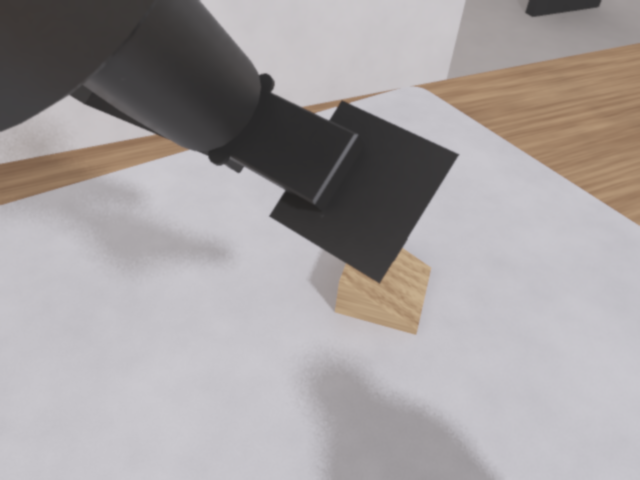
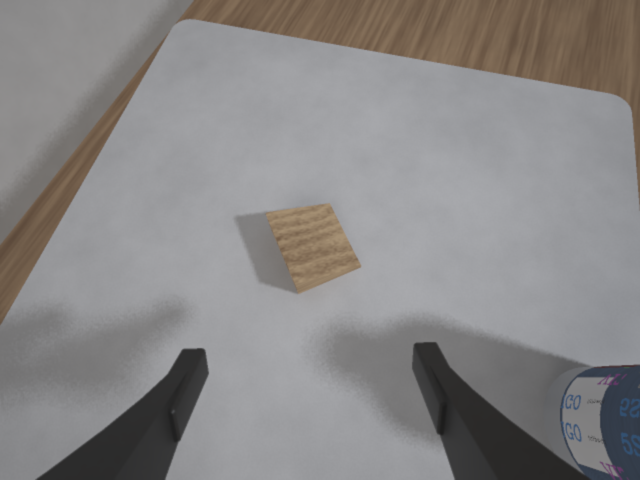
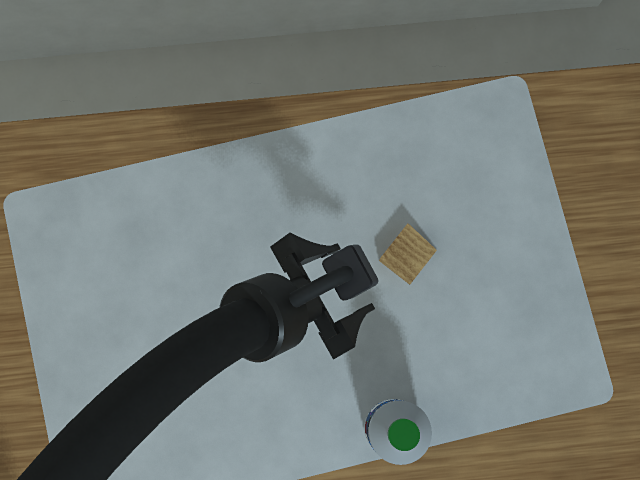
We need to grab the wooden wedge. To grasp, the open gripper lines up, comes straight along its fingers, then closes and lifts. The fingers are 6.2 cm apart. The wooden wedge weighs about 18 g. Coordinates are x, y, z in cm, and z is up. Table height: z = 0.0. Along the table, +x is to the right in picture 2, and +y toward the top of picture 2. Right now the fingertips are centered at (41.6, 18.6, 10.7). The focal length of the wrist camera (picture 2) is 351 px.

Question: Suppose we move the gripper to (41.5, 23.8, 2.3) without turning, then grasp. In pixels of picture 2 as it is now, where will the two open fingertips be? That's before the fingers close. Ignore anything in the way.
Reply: (261, 274) and (367, 271)

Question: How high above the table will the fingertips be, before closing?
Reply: 2.3 cm

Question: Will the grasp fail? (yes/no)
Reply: yes
